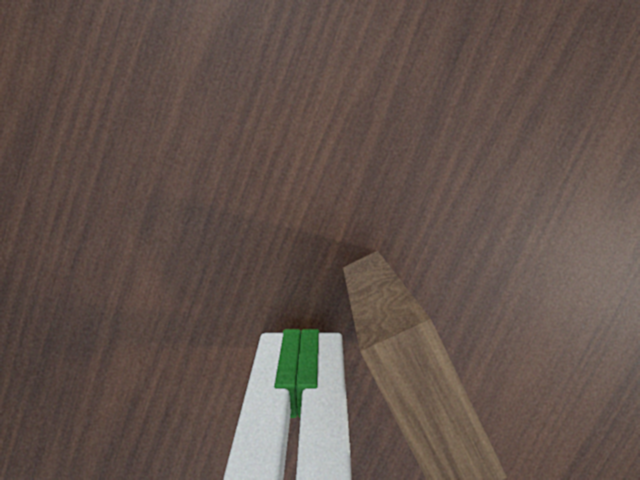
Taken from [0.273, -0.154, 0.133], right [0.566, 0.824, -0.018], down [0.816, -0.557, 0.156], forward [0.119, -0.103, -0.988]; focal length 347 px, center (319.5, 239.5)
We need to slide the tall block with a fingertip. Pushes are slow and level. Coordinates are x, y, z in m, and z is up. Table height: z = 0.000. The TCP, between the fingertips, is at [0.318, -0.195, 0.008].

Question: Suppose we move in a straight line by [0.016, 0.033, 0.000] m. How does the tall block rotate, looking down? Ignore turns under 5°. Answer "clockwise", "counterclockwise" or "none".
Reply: counterclockwise

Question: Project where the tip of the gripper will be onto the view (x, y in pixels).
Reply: [397, 330]

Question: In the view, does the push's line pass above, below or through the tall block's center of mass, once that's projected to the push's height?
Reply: Below it

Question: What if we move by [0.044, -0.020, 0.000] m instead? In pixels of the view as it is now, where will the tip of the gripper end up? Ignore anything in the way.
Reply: [324, 455]
